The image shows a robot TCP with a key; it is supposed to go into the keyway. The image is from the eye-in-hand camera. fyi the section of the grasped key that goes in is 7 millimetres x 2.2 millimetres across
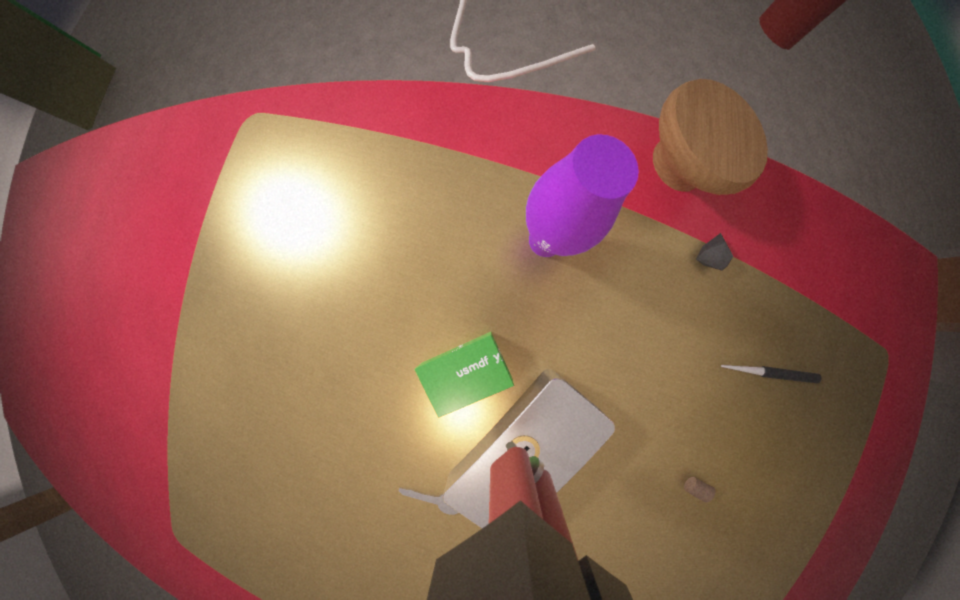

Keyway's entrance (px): (523, 451)
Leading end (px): (508, 444)
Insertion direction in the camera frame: [0.04, 0.01, 1.00]
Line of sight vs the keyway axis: 24°
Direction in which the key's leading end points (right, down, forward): [-0.14, 0.02, 0.99]
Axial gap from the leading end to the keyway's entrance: 10.6 mm
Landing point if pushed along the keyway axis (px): (507, 437)
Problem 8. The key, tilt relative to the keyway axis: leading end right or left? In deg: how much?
Hard to tell from this view: probably between 38° left and 3° left. I'd look again from closer, or from another side.
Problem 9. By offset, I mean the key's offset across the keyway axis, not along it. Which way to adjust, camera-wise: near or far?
Far.
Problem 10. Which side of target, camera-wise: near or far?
Near.
